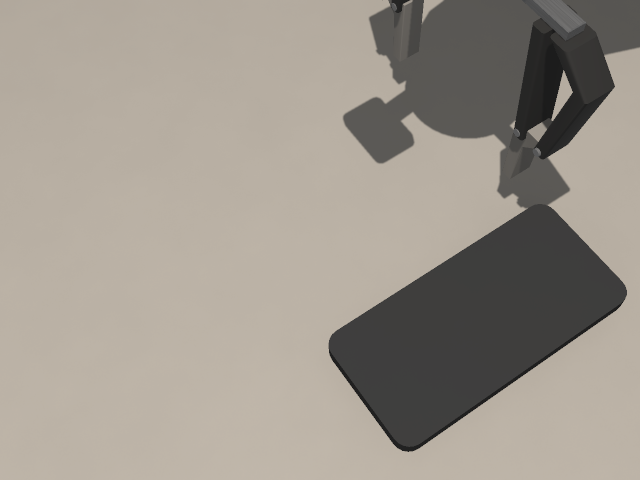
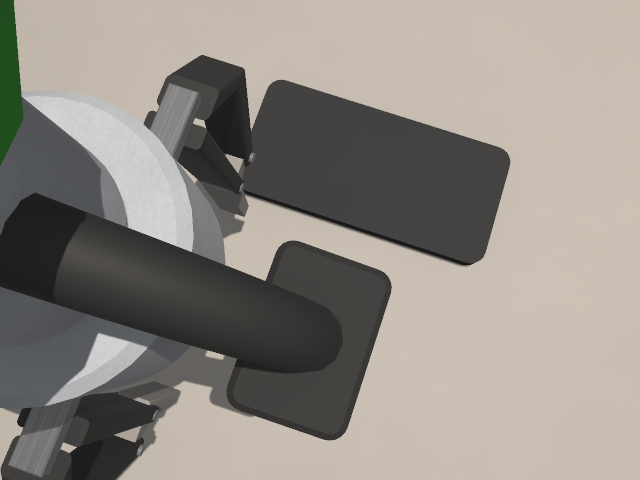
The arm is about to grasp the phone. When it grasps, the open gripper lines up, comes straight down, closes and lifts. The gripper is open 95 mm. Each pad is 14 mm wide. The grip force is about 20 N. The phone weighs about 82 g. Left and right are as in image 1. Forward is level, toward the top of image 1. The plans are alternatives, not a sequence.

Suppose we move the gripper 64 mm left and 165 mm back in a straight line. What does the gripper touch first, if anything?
Nothing

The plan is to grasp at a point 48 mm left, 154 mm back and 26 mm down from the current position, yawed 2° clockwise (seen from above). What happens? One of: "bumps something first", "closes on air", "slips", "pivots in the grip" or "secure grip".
secure grip

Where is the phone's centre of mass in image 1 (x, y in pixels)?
(478, 320)
